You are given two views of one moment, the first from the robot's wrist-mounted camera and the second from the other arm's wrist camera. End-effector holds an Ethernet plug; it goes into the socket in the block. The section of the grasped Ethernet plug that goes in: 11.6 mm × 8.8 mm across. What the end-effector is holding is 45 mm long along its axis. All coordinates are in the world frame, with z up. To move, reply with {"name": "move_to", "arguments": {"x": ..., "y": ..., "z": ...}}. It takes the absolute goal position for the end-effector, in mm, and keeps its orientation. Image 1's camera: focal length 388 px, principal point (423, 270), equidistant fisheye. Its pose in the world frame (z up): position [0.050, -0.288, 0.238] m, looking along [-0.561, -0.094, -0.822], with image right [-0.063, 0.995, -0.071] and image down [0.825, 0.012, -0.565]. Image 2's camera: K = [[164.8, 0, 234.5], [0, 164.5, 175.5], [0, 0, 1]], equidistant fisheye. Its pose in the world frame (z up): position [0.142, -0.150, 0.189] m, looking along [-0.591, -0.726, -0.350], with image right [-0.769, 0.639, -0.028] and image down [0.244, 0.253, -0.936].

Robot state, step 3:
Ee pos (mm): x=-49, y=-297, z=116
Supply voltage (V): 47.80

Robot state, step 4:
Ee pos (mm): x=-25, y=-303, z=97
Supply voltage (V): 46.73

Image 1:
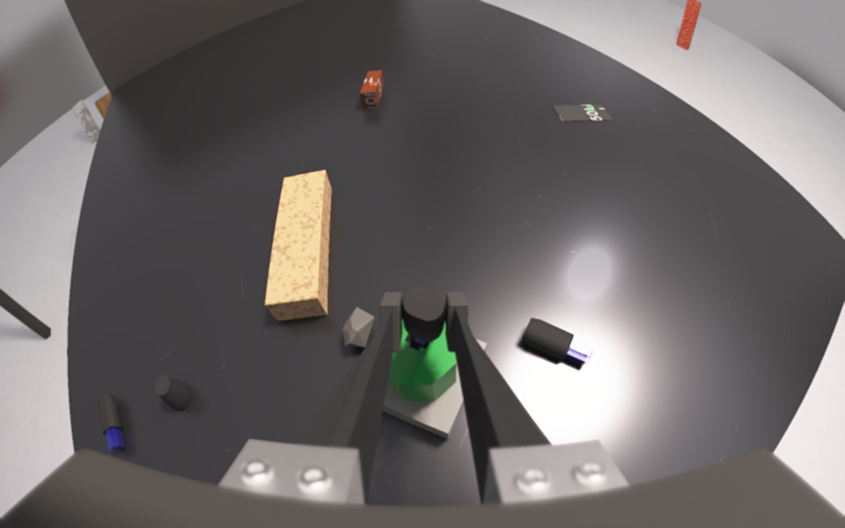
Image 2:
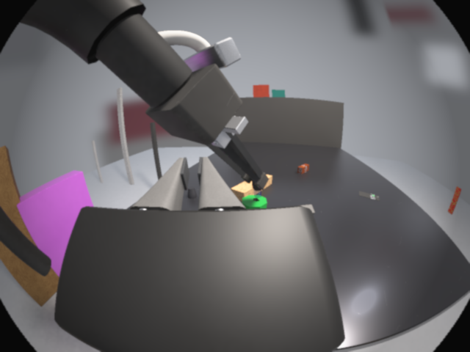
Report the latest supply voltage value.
46.73 V
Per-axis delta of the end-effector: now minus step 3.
x=24, y=-6, z=-19
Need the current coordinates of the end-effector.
x=-25, y=-303, z=97
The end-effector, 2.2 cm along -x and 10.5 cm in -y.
{"name": "move_to", "arguments": {"x": -47, "y": -408, "z": 97}}
